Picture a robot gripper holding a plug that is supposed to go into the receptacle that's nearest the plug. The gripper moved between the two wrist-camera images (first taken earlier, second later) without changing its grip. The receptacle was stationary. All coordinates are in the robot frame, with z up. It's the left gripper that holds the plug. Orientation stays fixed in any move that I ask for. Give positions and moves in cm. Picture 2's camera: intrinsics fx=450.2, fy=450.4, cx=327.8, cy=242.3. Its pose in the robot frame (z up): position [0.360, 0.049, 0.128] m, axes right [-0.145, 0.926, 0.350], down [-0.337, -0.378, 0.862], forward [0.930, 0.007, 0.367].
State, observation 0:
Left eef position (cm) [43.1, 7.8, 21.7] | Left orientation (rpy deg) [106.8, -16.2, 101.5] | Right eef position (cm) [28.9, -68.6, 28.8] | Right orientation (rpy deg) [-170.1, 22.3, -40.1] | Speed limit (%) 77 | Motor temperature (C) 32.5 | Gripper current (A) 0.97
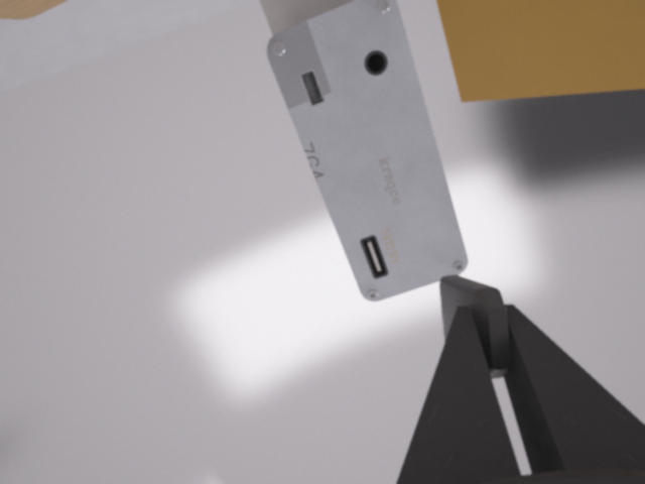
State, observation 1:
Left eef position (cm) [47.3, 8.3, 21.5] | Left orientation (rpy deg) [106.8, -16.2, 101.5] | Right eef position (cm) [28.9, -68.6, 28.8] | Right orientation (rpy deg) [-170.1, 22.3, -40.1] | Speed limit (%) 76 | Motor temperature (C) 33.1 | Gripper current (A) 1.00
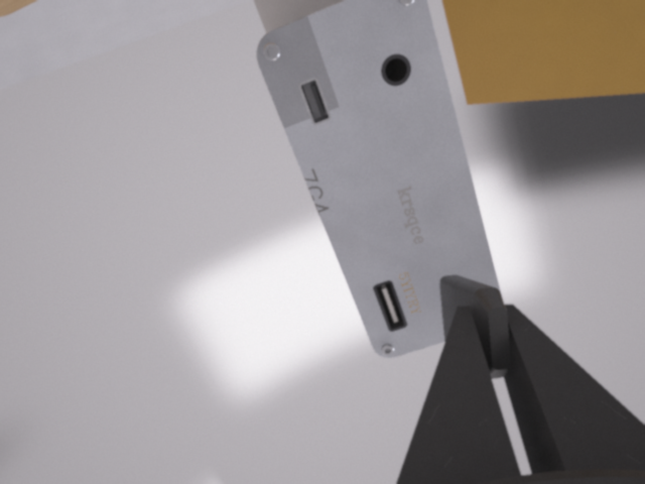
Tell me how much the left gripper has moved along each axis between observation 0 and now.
[4.2, 0.5, -0.2]

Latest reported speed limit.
76%

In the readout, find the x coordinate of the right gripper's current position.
28.9

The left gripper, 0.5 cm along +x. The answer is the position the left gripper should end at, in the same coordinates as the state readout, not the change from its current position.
[47.8, 8.3, 21.5]

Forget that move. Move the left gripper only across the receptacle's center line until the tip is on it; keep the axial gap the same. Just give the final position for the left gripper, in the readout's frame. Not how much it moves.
[47.6, 6.3, 21.0]
